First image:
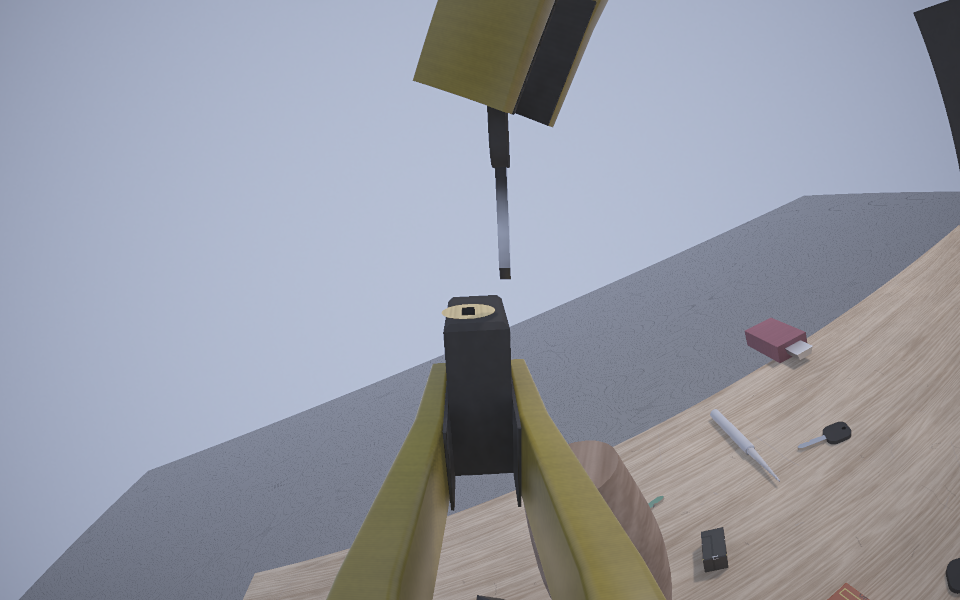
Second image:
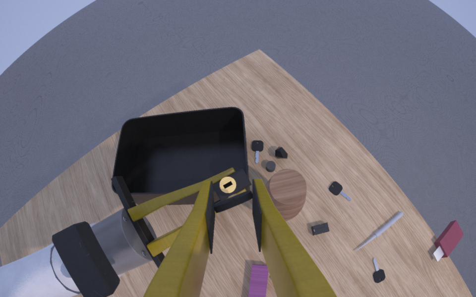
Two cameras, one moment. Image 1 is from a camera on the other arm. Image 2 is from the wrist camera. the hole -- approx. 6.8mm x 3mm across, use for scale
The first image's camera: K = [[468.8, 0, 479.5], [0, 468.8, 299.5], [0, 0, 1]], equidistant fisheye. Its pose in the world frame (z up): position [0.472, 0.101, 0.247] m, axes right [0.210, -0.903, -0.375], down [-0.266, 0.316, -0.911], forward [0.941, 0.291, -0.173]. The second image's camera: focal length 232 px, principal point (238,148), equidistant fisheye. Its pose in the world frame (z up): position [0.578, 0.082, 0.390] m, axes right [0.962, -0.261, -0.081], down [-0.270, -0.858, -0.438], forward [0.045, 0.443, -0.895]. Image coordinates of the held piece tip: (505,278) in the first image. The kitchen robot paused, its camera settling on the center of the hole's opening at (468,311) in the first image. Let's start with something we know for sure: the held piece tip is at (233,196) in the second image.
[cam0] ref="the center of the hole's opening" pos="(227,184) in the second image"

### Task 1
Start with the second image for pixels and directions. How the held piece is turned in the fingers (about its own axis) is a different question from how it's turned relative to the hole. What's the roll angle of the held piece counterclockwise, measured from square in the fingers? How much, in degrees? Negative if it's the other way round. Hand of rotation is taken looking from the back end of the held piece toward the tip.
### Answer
21

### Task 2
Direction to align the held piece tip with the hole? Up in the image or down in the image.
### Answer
Up

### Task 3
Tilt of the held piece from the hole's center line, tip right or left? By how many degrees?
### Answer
0°

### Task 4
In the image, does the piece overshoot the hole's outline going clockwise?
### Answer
Yes.
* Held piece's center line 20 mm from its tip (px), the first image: (502,188)
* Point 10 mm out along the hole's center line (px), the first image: (465,268)
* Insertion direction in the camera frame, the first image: [0.05, 0.97, 0.25]
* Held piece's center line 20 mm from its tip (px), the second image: (233,198)
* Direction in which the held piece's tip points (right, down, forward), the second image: [-0.02, 0.13, 0.99]
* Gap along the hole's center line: 7.2 mm
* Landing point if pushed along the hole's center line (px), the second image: (233,195)
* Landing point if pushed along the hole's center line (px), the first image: (506,309)
